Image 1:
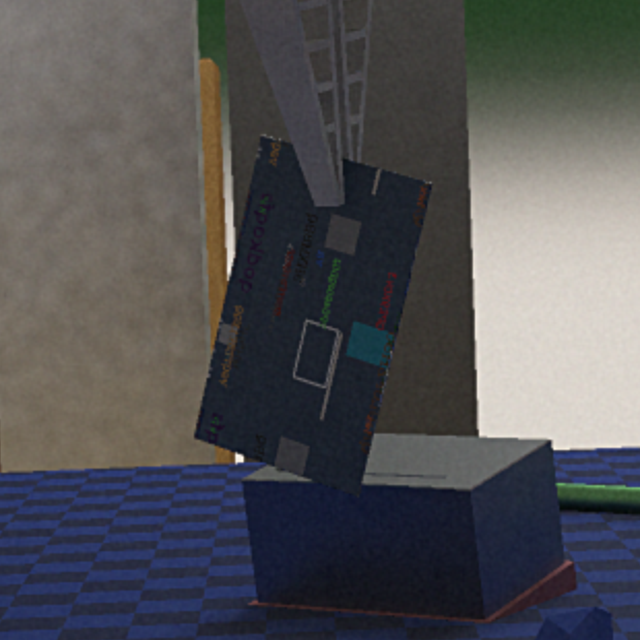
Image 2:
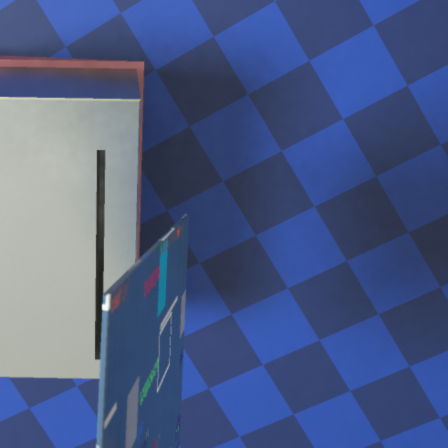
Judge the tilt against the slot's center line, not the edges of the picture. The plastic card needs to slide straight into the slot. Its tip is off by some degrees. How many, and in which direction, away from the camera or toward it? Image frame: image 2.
17 degrees, away from the camera.
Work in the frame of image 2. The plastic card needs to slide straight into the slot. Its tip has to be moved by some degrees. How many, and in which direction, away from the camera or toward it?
17 degrees, toward the camera.
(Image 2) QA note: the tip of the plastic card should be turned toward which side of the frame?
Left
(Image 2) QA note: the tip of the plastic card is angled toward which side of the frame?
Right
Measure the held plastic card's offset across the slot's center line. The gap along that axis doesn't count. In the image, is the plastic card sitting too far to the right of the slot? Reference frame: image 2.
Yes
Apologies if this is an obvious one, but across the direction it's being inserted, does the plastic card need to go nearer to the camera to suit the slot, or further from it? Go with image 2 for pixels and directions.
nearer
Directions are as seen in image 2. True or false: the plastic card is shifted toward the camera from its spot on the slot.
False
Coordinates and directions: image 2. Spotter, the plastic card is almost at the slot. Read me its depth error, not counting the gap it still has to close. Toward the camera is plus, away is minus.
-16 mm
